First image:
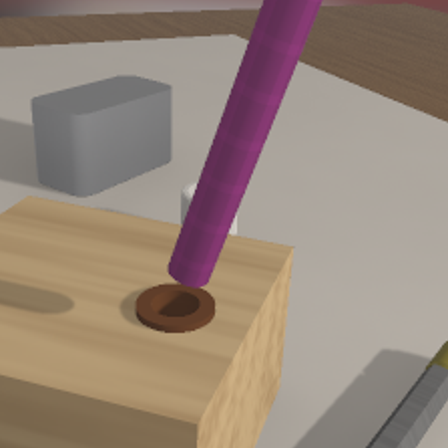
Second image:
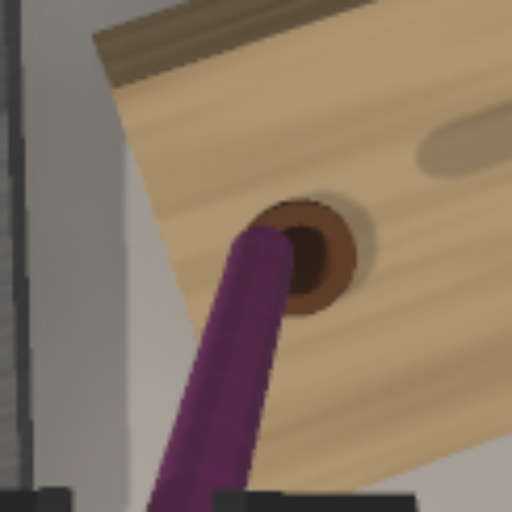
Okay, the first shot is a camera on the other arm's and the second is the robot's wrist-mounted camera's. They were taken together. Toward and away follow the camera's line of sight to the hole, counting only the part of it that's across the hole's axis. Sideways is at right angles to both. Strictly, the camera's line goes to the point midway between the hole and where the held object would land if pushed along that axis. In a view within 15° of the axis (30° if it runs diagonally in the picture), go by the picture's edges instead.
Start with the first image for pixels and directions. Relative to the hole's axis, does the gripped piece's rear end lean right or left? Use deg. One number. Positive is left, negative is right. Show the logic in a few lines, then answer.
Tip at x=188, y=273
30 mm back along its center line: x=262, y=79
If it were straight, that would be at x=193, y=58
The difference has a component of 68.9 px right
At about 8.32 px/mm, that's 68.9 / 8.32 = 8.3 mm
Its rear end leans asin(8.3 / 30) = 16° that way, so its tip points left
Answer: -16
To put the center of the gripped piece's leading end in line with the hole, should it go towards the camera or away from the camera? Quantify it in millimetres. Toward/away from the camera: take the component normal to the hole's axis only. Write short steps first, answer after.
The first image: tip at x=188, y=273, hole at x=175, y=303
The second image: tip at x=262, y=255, hole at x=298, y=260
Let g be the gap along the axis, d the offset away from the first image's camera, and s the offset to the right in the first image
s ≈ 1.8 mm
In the first image it looks 4.3 mm out along the axis: 0.84 g + 0.54 d - 0.01 s = 4.3
In the second image it looks -2.2 mm out along the axis: 0.38 g + 0.92 d + 0.11 s = -2.2
Solving: g = 9.3 mm, d = -6.4 mm
Answer: away, 6.4 mm
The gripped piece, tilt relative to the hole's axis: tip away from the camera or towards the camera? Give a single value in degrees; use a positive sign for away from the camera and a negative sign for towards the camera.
7
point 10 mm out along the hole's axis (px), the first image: x=176, y=246
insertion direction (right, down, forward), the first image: [-0.07, 0.88, 0.47]
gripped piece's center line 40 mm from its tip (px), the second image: x=199, y=493
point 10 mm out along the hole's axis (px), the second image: x=320, y=294
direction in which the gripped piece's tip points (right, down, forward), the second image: [0.12, -0.32, 0.94]
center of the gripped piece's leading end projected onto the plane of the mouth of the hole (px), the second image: x=245, y=226
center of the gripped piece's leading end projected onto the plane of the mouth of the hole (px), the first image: x=187, y=327
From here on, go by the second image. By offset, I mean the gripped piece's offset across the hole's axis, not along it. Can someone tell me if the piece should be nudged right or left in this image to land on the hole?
It should be nudged right.
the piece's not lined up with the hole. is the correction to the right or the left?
to the right
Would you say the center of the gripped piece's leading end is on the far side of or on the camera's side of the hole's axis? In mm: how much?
camera's side, 6.2 mm
